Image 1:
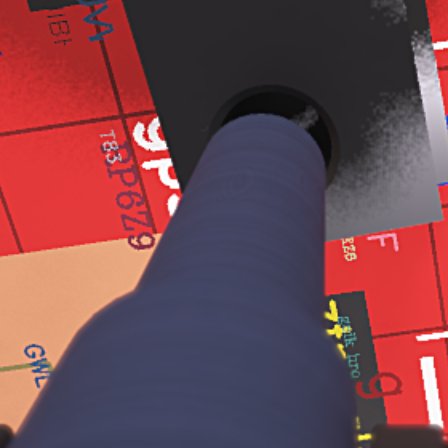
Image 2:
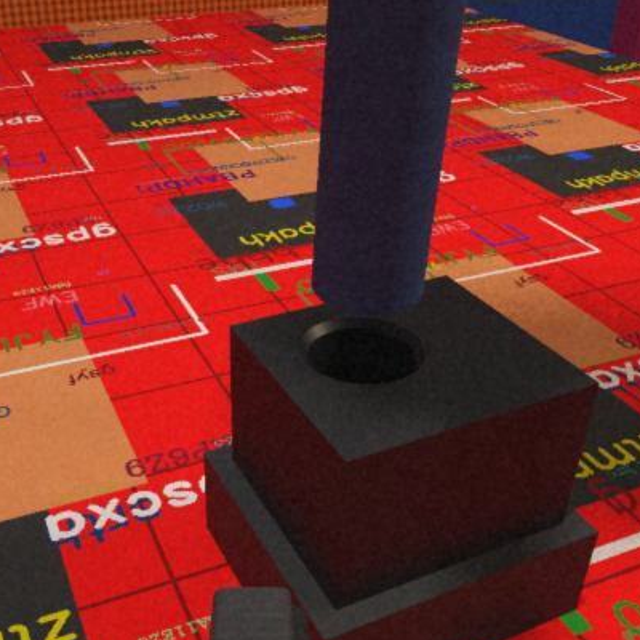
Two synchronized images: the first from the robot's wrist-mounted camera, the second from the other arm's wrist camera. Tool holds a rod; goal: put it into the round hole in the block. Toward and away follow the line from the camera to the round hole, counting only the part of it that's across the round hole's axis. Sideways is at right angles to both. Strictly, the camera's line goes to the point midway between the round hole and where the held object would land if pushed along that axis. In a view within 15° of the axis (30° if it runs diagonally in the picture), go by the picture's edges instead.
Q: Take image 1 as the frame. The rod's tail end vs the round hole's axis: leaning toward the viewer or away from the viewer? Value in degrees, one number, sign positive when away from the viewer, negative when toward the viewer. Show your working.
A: If it were straight, the rod would be seen about 20° from end-on
It's seen about 19° from end-on
Its tail end leans 20 - 19 = 1° toward the viewer, so its leading end points away from the viewer
So: -1

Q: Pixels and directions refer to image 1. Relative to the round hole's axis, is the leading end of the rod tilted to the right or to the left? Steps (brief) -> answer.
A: Leading end at (263, 173)
50 mm back along its center line: (237, 285)
If it were straight, that would be at (216, 286)
The difference has a component of 19.1 px to the right
At about 7.21 px/mm, that's 19.1 / 7.21 = 2.6 mm
Its tail end leans asin(2.6 / 50) = 3° that way, so its leading end points to the left
So: left

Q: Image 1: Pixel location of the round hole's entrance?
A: (273, 150)

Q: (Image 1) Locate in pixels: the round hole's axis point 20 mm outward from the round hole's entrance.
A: (261, 179)

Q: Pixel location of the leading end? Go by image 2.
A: (366, 285)

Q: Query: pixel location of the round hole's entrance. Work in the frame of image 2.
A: (361, 348)

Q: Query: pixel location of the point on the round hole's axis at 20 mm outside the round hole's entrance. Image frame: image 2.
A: (367, 271)

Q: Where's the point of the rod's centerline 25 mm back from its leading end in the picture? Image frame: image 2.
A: (377, 180)

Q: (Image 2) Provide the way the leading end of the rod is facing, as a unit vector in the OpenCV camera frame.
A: [-0.02, 0.81, 0.58]

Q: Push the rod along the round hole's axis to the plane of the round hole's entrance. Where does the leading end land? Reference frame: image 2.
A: (362, 348)

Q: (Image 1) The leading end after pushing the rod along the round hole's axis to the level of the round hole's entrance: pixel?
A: (273, 150)
